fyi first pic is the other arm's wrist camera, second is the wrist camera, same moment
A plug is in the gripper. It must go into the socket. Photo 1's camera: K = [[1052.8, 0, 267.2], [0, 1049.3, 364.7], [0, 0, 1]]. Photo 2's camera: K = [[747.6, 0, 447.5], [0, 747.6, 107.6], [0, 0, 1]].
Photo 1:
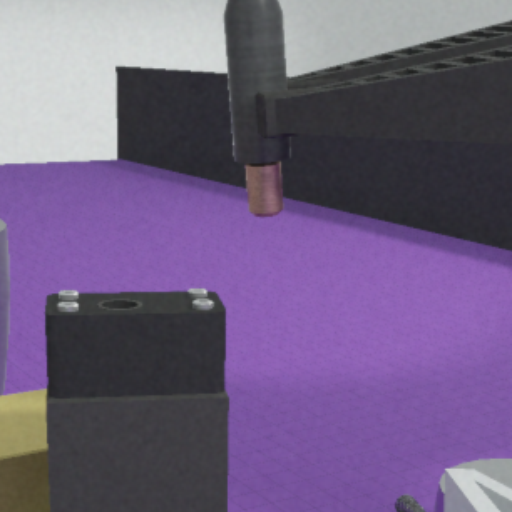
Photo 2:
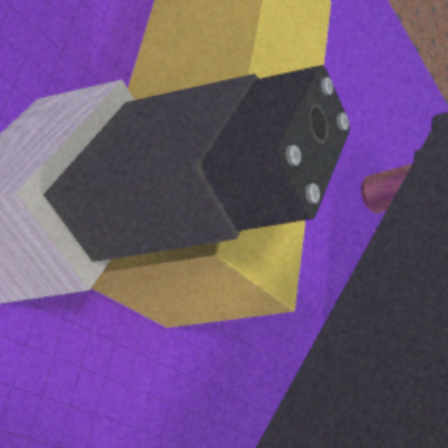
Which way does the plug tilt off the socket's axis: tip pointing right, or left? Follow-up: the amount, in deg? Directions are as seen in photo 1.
5° right

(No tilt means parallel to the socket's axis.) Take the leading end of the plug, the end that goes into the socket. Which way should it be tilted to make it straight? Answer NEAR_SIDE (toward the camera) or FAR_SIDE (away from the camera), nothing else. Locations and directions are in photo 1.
NEAR_SIDE

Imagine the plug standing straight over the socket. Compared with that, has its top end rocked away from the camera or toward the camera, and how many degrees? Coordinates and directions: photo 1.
Toward the camera, 3 degrees.

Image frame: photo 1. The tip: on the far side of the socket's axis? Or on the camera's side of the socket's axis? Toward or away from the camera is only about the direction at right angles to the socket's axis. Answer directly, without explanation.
Far side

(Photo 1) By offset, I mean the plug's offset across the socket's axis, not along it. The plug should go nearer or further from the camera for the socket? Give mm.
Nearer, 3.7 mm.

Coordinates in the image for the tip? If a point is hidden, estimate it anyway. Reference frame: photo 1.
[266, 214]

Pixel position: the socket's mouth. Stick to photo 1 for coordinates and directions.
[119, 304]

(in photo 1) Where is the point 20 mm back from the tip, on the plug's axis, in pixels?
[261, 133]

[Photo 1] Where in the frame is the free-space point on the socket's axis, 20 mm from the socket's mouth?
[118, 224]

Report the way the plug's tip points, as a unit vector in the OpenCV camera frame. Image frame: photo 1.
[0.06, 0.93, 0.35]

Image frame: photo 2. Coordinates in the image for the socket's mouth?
[318, 123]

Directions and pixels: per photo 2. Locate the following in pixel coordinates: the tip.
[366, 196]

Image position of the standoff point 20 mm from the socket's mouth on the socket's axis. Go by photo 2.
[387, 110]

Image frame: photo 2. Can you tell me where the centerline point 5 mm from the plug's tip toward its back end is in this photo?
[387, 190]

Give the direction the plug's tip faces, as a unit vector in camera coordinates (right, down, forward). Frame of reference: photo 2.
[-0.94, 0.27, 0.20]

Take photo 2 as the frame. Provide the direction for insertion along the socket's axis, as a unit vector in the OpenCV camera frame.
[-0.95, 0.18, 0.26]

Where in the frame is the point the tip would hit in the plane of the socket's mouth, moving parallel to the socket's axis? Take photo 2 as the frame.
[277, 211]

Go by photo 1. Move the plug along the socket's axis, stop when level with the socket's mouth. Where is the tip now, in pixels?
[264, 302]
